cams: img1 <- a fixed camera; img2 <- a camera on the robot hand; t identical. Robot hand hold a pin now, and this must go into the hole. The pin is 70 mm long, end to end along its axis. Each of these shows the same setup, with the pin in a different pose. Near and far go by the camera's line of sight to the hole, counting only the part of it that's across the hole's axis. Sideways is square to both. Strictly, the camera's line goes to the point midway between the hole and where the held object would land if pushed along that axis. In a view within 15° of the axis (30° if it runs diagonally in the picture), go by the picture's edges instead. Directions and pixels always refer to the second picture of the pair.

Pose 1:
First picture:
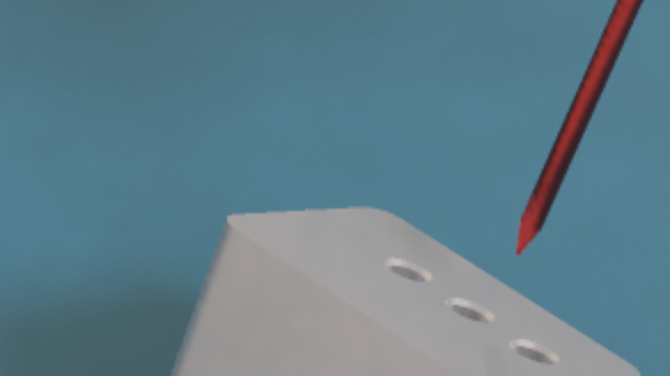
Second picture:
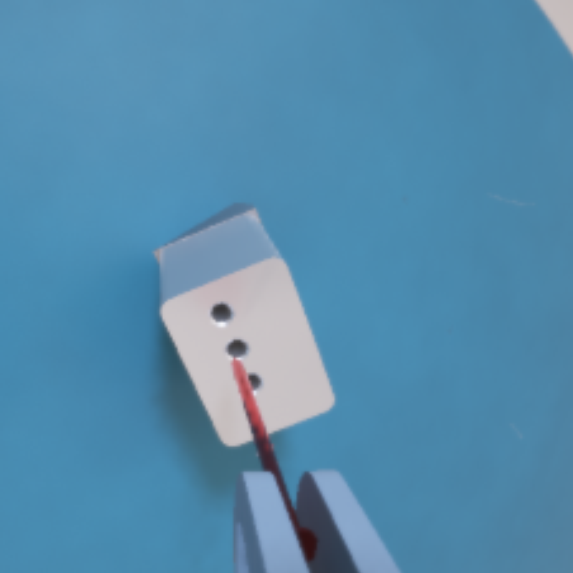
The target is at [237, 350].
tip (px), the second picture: [234, 357]
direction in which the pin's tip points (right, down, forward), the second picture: [0.00, -0.38, 0.93]

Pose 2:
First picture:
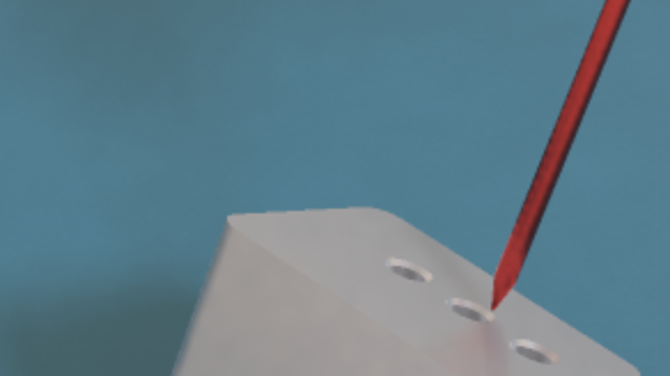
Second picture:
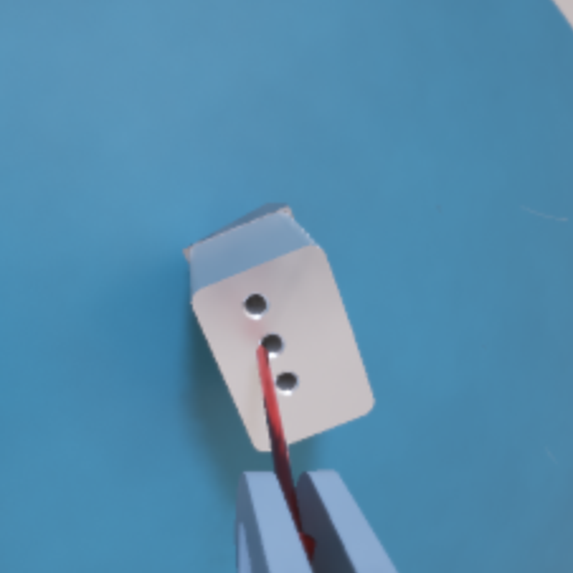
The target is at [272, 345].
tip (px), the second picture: [260, 345]
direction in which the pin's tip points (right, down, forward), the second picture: [0.08, -0.43, 0.90]

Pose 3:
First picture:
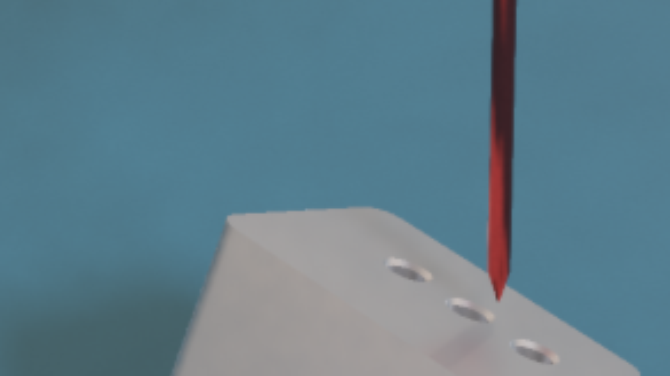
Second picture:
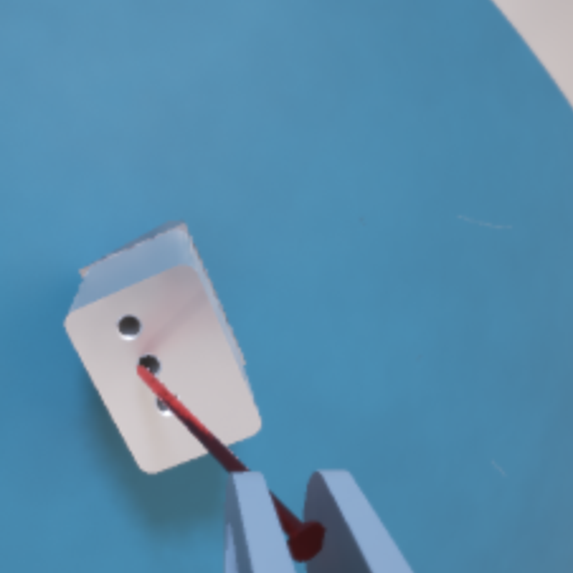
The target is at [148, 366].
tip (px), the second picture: [136, 366]
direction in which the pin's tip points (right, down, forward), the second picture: [-0.35, -0.34, 0.87]

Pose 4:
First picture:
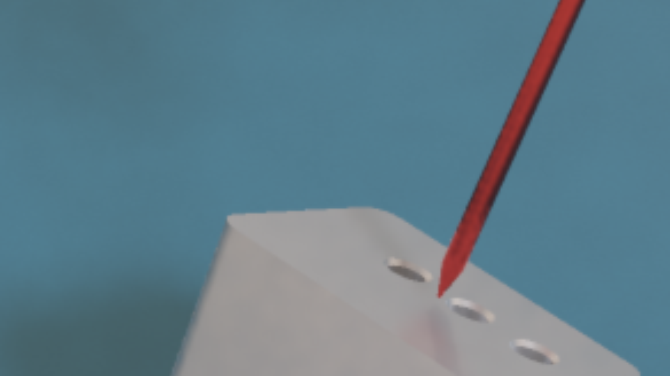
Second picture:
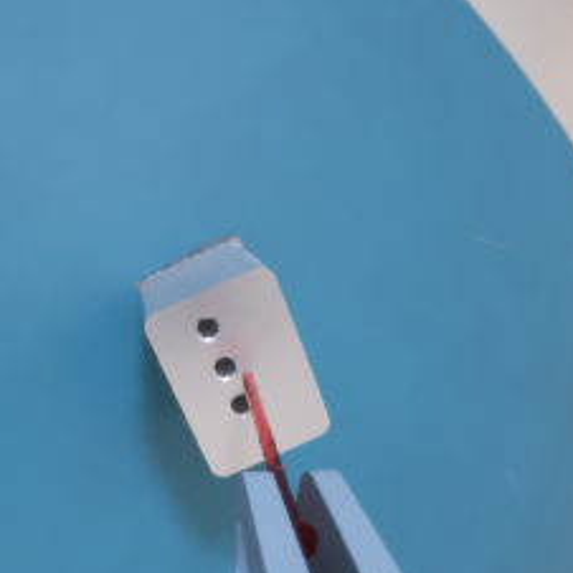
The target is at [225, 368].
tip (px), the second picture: [245, 371]
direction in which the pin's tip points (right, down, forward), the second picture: [0.04, -0.32, 0.95]

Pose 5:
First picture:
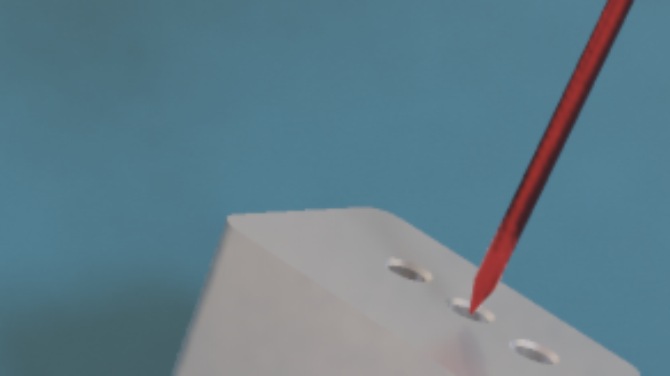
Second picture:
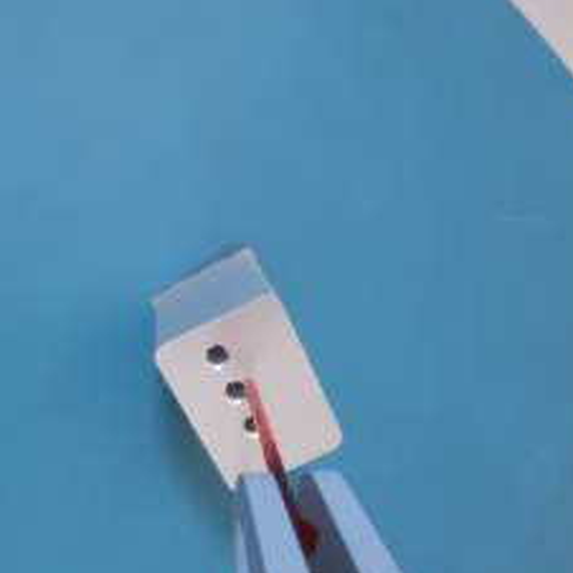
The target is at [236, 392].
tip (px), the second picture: [247, 377]
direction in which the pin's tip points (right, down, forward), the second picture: [0.05, -0.29, 0.95]
